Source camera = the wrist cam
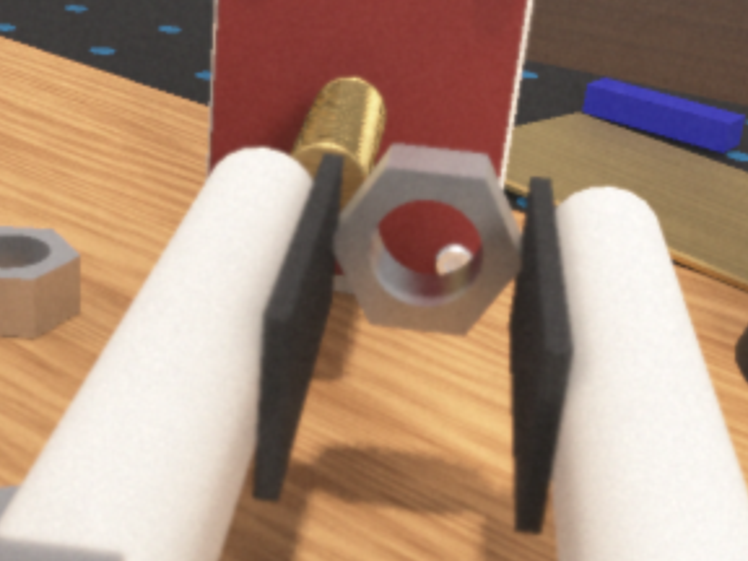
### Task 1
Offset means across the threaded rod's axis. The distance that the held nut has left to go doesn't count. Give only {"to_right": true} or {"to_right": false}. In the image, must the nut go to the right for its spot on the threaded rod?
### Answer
{"to_right": false}

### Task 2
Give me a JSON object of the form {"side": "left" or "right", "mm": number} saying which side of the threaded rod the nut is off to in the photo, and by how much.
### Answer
{"side": "right", "mm": 14.5}

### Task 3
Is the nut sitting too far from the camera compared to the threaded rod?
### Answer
No
